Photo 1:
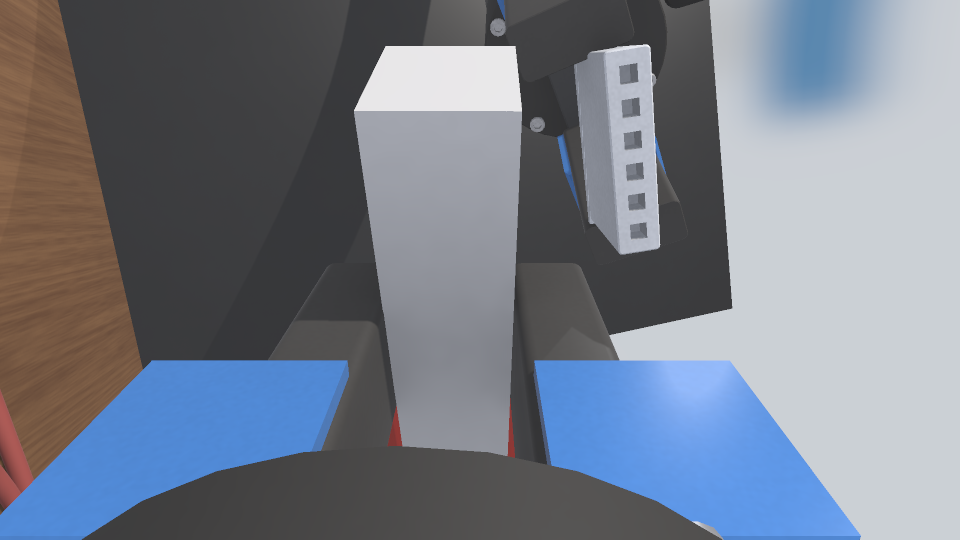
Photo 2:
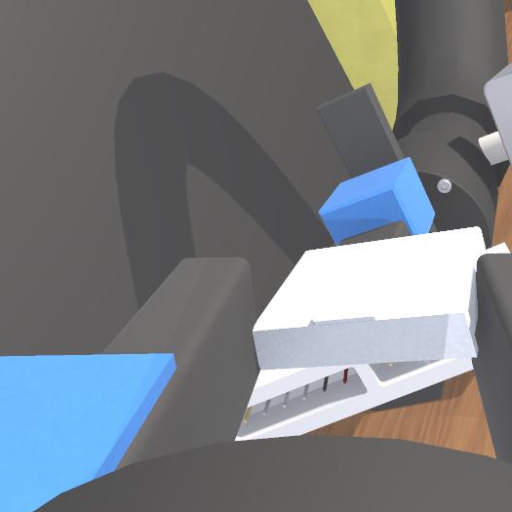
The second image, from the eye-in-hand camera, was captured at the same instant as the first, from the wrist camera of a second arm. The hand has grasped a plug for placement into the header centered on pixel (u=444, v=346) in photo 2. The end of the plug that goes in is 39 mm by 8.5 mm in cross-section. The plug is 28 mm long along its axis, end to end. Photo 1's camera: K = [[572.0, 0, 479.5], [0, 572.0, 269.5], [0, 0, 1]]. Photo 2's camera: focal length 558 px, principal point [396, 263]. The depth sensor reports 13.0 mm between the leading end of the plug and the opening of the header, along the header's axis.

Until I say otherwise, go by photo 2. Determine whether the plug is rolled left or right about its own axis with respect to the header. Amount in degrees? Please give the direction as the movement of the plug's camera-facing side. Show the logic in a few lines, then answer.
Across its leading end, its midline runs from [311, 266] to [484, 244]
Matched to the header, that would run from [316, 277] to [480, 231]
So it's rolled about 9° right
Answer: 9° right

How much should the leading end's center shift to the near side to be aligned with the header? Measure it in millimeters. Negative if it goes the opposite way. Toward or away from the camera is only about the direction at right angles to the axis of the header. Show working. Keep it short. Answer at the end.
Photo 2: leading end at [393, 256], header at [444, 346]
Photo 1: leading end at [633, 156], header at [456, 191]
Let g be the gap along the axis, d the offset away from photo 2's camera, and s the offset to the right in photo 2
s ≈ -9.0 mm
In photo 2 it looks -20.3 mm out along the axis: 0.54 g + 0.84 d + 0.05 s = -20.3
In photo 1 it looks 10.2 mm out along the axis: 0.5 g - 0.34 d + 0.8 s = 10.2
Solving: g = 13.0 mm, d = -32.0 mm
Answer: -32.0

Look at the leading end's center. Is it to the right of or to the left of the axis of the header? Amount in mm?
9.0 mm left

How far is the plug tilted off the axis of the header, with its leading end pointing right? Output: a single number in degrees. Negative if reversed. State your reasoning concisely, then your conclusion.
Leading end at [393, 256]
20 mm back along its center line: [366, 314]
If it were straight, that would be at [394, 299]
The difference has a component of 30.4 px left
At about 5.59 px/mm, that's 30.4 / 5.59 = 5.4 mm
Its tail end leans asin(5.4 / 20) = 16° that way, so its leading end points right
Answer: +16

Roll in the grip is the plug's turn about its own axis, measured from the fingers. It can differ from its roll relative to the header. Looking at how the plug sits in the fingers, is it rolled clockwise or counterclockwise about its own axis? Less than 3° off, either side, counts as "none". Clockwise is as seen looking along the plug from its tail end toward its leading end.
Counterclockwise

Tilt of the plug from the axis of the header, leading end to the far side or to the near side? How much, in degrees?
8° to the near side
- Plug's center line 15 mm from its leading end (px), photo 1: [614, 145]
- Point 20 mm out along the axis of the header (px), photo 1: [461, 141]
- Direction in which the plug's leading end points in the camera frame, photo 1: [0.03, 0.35, -0.94]
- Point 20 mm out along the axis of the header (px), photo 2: [453, 395]
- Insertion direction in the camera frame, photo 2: [-0.02, -0.40, 0.92]
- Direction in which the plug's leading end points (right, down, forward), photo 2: [0.23, -0.53, 0.81]
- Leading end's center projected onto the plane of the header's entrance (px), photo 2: [392, 234]
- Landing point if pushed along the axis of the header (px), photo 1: [648, 190]
